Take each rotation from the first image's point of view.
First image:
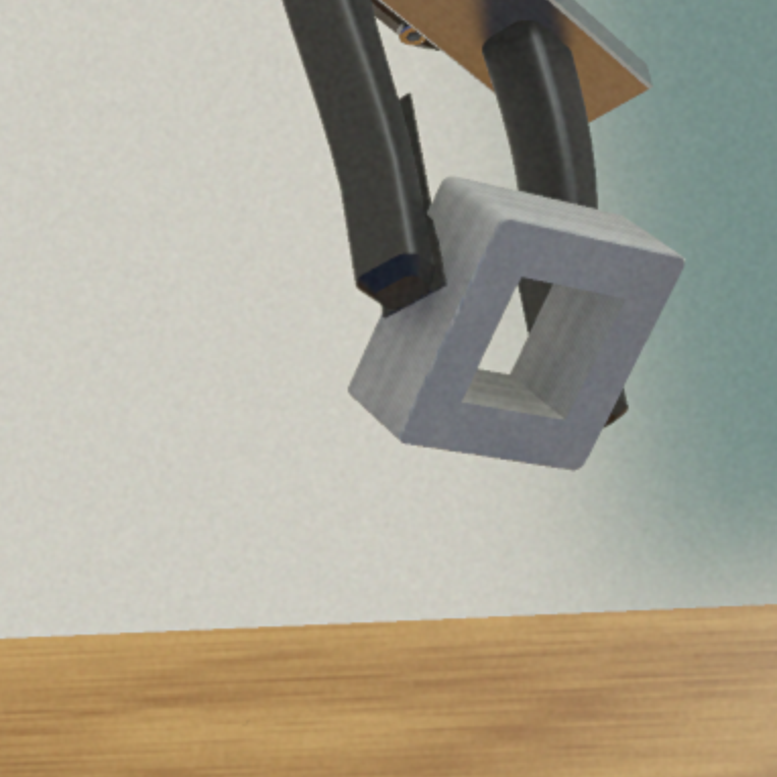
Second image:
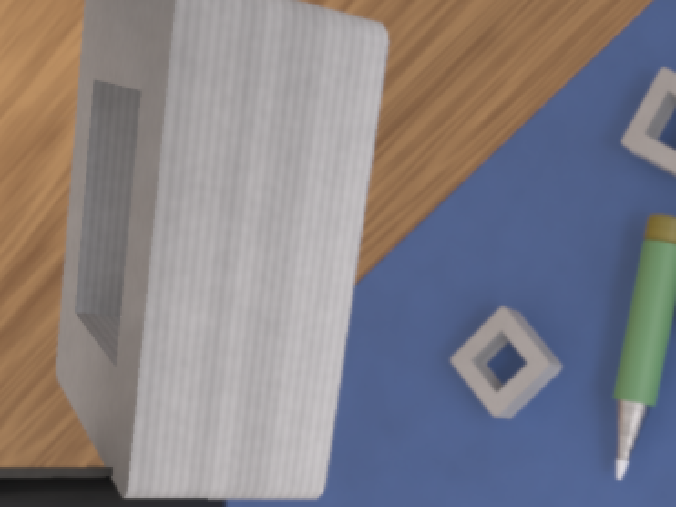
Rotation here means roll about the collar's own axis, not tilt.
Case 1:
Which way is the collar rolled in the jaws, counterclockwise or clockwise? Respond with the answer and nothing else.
Counterclockwise
